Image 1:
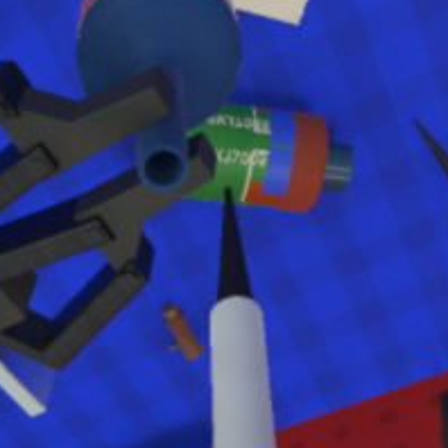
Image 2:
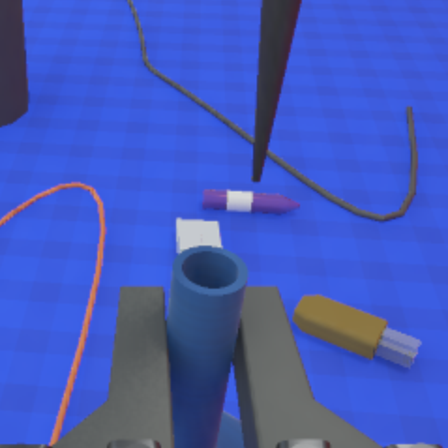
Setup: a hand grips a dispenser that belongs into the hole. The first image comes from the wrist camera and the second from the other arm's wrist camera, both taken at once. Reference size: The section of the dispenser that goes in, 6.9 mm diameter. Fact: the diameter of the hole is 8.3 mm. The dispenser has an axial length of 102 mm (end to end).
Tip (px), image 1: [227, 189]
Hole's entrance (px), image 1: [163, 168]
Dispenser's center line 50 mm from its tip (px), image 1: [237, 342]
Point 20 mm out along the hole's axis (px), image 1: [165, 220]
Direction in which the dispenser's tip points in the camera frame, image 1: [0.03, -0.68, 0.73]
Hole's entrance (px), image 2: [210, 269]
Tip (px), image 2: [256, 180]
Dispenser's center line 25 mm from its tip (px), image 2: [278, 23]
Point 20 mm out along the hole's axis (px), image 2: [227, 152]
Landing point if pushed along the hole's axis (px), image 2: [248, 224]
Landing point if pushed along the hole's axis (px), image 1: [225, 168]
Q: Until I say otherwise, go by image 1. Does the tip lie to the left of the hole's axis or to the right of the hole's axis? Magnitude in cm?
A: Right, 1.30 cm
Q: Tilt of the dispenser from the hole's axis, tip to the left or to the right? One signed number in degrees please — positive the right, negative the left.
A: 2
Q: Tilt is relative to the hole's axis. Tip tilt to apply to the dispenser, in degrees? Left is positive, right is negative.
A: +2°
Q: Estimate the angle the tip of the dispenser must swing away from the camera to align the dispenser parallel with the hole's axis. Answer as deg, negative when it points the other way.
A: -1
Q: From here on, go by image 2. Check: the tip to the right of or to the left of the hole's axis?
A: Right
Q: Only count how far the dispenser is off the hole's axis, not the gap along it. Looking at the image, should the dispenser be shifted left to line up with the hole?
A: Yes
